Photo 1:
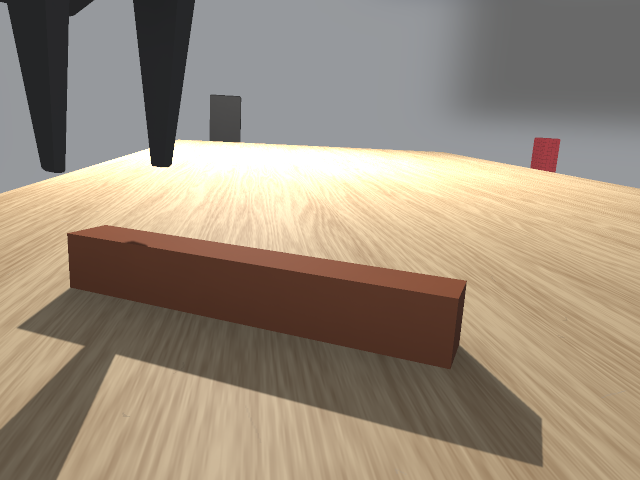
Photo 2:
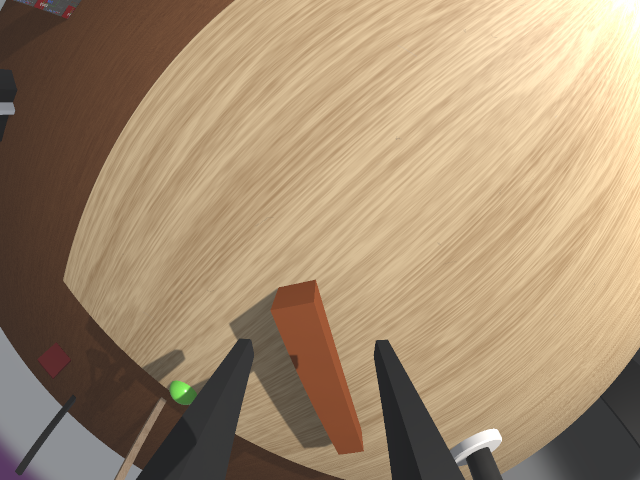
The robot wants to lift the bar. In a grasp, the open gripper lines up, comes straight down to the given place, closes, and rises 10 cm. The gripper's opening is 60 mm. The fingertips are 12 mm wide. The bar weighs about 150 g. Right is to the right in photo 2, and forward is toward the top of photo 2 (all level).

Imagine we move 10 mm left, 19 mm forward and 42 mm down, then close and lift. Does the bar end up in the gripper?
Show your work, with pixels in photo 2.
Open fingertips: (250, 276) and (349, 276)
Their height above the table: 20 mm
Way in: clear.
Between the pads: nothing. They close 6 mm to the side of it.
Answer: No
